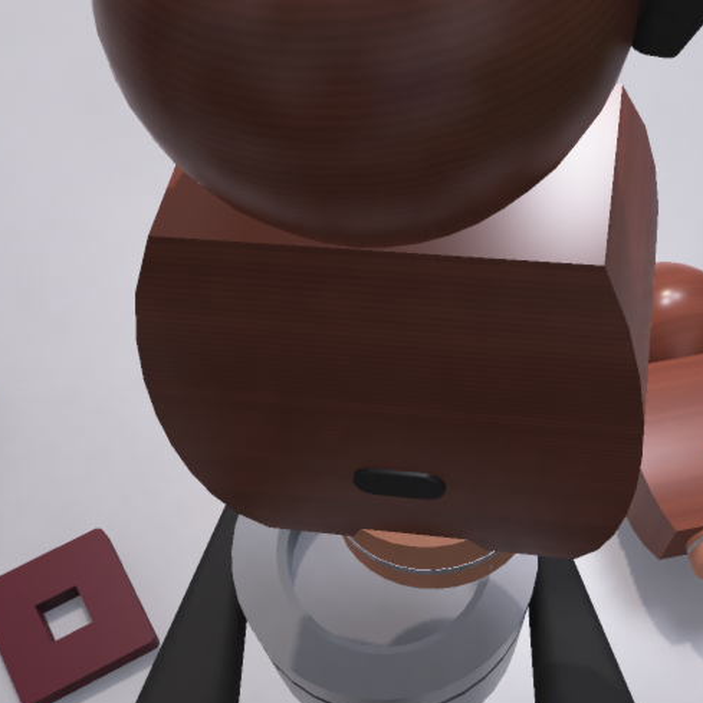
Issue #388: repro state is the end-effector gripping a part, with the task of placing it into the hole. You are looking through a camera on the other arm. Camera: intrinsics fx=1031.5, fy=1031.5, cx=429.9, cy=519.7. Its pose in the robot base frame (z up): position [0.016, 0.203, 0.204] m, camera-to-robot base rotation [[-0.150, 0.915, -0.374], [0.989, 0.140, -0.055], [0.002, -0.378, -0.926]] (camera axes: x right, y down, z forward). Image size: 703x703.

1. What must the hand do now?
Swing the part's rear end 4 deg right and 9 deg toward the camera, pivoting on its tip. Move the part 0.6 cm left and 0.1 cm away from the camera. Then guide it straight in.
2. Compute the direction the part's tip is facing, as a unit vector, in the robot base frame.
[0.12, 0.09, -0.99]
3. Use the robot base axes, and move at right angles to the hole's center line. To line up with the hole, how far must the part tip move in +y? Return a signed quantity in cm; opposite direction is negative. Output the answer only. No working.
-0.6
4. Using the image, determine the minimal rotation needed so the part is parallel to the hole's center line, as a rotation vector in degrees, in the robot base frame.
[-5, 8, 0]
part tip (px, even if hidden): (436,502)
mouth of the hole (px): (385,547)
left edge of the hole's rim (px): (285,553)
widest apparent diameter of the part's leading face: 191 px
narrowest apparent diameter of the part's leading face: 163 px
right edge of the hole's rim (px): (484,542)
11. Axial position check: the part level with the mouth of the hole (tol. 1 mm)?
no
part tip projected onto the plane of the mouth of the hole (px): (435,557)
